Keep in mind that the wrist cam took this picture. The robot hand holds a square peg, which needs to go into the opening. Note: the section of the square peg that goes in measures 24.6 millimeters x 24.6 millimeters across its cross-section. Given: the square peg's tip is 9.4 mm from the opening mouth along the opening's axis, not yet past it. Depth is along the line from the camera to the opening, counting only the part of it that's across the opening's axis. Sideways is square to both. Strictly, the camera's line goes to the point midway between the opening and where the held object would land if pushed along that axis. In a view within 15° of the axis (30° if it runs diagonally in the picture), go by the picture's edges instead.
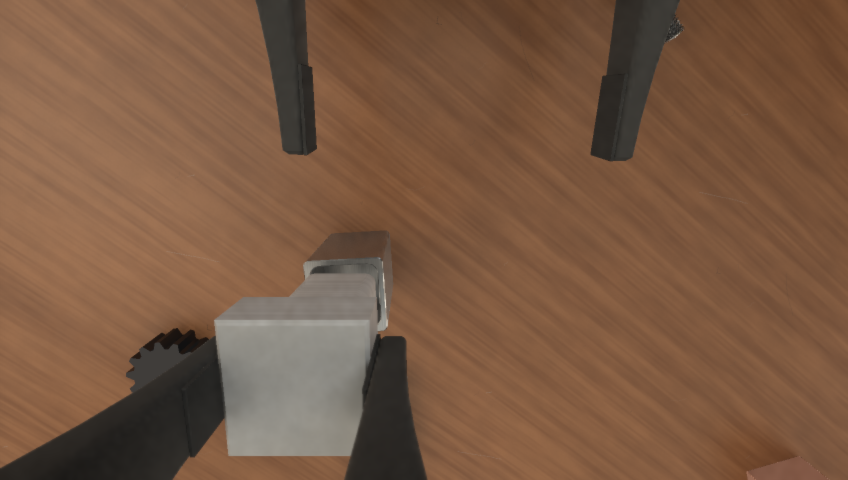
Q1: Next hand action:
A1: Roll the square peg 3° counterclockwise, as seen from its rear end. Then push it straight in.
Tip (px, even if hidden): [342, 305]
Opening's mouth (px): [345, 297]
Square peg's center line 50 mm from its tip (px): [302, 378]
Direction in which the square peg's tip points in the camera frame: [0.00, -0.20, 0.98]
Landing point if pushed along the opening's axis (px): [346, 296]
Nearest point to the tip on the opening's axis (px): [341, 306]
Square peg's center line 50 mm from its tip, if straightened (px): [308, 383]
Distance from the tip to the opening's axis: 0 mm
